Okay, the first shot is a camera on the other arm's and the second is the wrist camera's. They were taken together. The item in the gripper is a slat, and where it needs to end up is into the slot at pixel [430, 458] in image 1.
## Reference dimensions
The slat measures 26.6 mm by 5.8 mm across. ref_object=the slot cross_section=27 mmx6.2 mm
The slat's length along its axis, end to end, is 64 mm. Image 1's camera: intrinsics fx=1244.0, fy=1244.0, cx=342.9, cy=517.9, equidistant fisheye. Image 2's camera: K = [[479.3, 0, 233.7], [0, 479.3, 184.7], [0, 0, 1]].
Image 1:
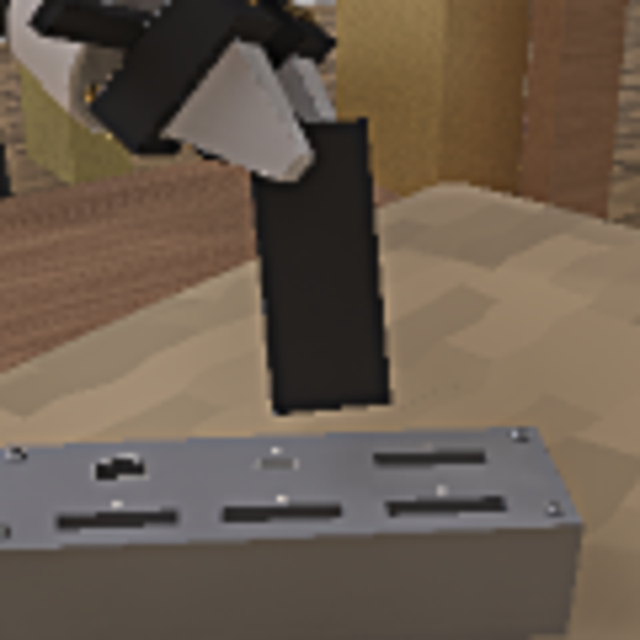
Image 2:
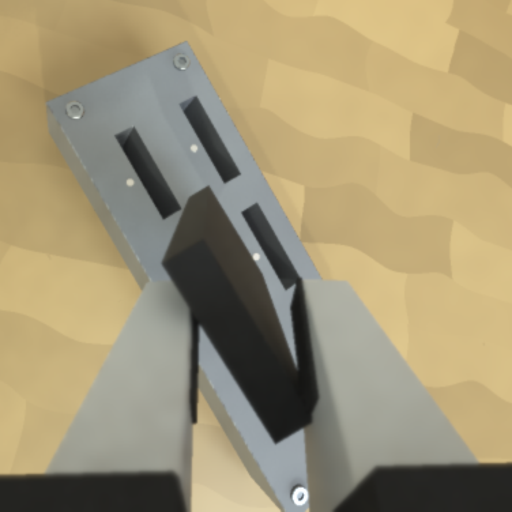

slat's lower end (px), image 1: (331, 409)
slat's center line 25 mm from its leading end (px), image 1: (321, 298)
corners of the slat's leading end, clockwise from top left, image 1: (272, 413), (387, 402), (391, 404), (273, 416)
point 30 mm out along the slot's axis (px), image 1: (438, 344)
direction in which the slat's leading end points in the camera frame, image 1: [0.09, 0.98, 0.20]
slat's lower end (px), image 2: (226, 235)
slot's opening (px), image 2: (148, 172)
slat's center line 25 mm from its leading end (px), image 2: (229, 260)
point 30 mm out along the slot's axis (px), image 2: (171, 149)
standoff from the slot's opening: 17 mm
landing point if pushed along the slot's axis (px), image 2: (207, 238)
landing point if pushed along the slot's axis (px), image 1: (330, 473)
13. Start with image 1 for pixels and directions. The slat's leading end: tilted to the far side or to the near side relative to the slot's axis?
near side
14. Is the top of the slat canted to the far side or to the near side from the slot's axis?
far side
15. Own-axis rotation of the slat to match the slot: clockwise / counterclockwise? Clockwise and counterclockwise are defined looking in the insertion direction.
clockwise
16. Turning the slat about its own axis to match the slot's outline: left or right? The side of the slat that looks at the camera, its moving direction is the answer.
left
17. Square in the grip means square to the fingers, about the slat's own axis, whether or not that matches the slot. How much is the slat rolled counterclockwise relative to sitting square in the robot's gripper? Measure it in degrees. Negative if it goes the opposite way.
31
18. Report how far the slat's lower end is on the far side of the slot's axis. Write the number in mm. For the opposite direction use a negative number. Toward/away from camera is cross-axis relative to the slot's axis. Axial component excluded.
-9
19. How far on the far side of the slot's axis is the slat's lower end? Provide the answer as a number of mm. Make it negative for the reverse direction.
-9
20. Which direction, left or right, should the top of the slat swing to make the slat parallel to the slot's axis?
right
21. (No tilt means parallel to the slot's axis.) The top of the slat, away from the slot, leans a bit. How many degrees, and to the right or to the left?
7° to the left
